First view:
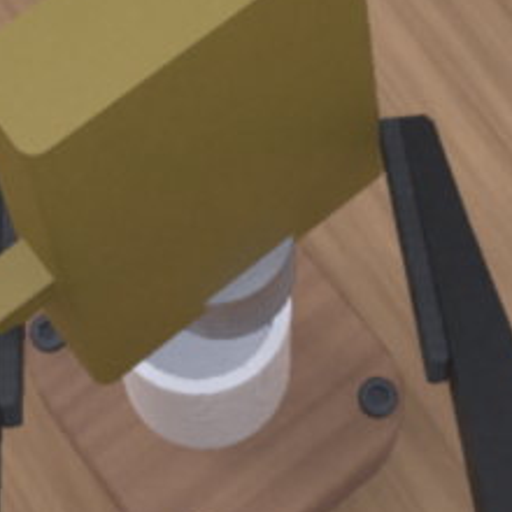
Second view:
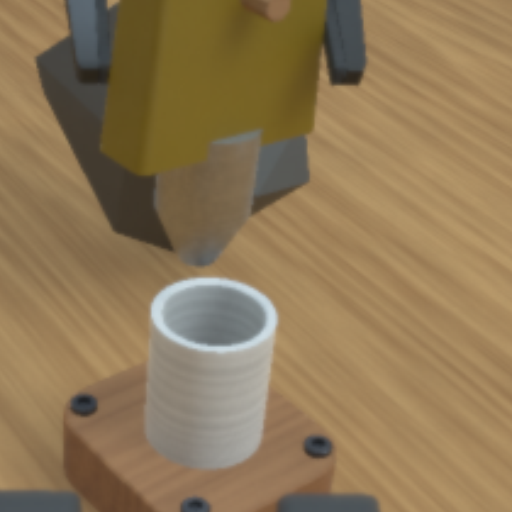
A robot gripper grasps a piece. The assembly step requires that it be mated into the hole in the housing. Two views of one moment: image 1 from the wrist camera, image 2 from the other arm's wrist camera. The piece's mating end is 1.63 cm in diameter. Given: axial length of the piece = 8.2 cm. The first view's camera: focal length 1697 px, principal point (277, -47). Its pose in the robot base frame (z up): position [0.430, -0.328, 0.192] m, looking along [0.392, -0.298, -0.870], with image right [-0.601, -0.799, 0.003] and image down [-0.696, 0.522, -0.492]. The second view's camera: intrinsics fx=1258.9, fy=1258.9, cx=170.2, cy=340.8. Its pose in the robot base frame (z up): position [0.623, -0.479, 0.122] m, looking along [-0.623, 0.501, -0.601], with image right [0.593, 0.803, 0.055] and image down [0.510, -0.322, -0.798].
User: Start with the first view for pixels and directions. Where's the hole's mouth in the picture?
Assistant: (199, 302)
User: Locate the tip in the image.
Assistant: (228, 288)
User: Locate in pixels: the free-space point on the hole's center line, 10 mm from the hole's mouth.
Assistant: (195, 274)
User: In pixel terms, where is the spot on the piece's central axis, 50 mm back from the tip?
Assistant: (195, 140)
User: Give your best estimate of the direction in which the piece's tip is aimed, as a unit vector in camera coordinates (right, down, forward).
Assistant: [0.03, 0.44, 0.90]
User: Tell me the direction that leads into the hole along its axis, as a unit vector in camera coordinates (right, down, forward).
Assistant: [0.00, 0.49, 0.87]
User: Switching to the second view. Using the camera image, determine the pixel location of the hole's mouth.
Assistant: (214, 313)
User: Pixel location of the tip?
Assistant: (196, 256)
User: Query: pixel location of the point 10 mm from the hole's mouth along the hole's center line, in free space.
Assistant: (218, 266)
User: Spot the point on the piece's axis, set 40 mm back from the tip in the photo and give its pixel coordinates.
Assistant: (222, 33)
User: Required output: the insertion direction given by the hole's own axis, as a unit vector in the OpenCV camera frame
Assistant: [-0.05, 0.80, 0.60]
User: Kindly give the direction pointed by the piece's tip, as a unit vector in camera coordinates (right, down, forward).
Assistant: [-0.09, 0.83, 0.55]
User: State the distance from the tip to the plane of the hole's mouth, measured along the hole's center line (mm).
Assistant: 10.5 mm
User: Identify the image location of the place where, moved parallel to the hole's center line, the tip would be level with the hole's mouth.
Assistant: (192, 306)
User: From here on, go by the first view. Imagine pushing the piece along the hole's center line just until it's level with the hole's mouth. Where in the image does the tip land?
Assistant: (229, 316)
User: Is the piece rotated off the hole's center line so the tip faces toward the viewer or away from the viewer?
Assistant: Away
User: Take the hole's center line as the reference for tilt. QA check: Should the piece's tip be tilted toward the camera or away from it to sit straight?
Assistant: The tip should be tilted 3° toward the camera.
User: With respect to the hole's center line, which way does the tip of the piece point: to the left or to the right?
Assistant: Right
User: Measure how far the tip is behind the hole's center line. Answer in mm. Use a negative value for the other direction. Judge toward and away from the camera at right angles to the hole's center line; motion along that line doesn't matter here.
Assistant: -2.2
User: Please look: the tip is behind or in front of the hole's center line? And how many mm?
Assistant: In front, 2.2 mm
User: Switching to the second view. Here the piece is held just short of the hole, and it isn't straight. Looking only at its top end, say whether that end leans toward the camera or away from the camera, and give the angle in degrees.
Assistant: Away from the camera, 4°
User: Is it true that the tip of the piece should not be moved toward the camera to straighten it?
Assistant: Yes
